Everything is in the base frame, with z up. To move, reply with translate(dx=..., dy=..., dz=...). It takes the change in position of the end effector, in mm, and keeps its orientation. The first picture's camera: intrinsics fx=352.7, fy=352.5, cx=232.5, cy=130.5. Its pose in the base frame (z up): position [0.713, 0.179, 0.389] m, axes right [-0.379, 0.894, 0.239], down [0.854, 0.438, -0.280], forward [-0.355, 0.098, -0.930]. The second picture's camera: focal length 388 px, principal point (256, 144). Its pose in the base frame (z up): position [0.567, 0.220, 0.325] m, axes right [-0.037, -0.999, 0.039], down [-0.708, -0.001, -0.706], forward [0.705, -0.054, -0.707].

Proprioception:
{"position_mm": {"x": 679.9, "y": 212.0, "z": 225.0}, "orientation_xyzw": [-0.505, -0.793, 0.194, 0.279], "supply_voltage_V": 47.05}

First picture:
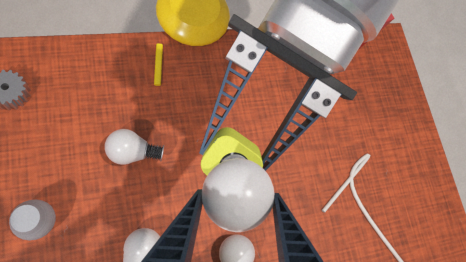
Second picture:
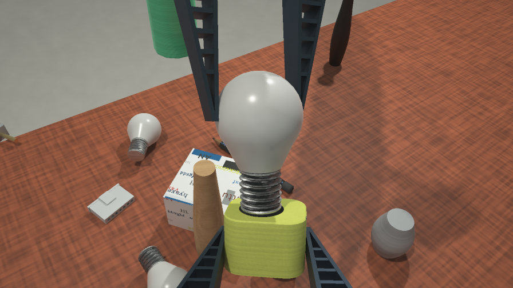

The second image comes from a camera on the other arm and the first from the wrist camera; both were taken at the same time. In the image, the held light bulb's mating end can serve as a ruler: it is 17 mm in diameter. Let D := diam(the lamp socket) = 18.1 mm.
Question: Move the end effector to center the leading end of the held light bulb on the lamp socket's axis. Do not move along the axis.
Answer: translate(dx=0.1, dy=-0.2, dz=-0.1)
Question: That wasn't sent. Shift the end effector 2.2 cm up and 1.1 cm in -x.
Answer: translate(dx=-11.0, dy=0.0, dz=22.0)
